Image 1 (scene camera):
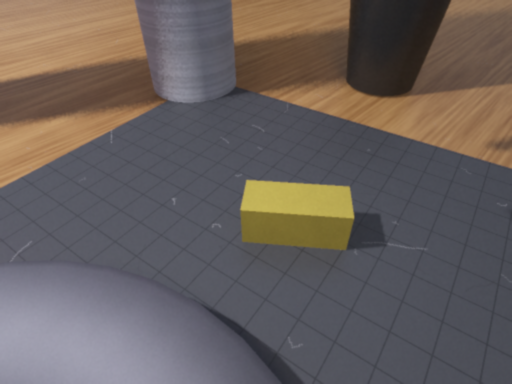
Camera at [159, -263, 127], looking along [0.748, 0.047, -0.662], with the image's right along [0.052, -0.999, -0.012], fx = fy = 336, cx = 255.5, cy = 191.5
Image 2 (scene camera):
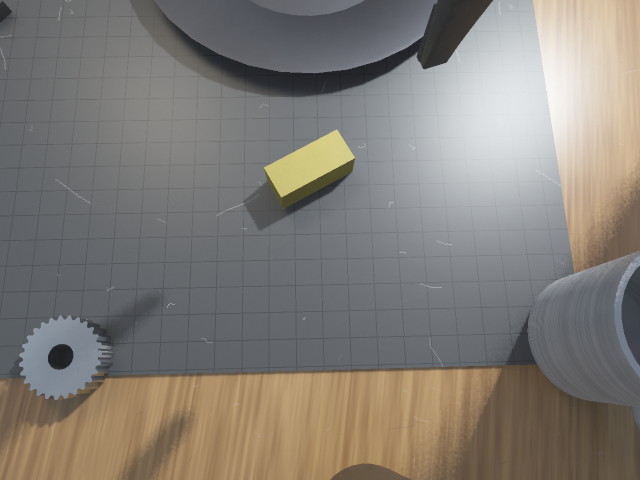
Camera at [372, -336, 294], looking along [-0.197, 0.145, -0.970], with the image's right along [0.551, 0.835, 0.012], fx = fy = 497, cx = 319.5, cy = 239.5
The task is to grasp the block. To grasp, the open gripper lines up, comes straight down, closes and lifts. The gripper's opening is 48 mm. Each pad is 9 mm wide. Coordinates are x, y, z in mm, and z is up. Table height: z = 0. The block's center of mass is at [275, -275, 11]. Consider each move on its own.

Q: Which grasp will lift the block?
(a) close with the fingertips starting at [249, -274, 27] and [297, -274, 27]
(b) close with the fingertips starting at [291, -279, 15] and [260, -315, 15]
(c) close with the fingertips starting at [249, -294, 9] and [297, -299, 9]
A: (c)

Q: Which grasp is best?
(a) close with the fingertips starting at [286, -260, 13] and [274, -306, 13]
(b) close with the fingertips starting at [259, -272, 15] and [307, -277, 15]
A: (b)

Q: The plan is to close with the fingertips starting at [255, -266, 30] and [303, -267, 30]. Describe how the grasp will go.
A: The fingers miss it, and close on air.

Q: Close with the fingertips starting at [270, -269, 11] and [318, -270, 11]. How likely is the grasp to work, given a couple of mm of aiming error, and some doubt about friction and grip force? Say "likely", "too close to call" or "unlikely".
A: unlikely
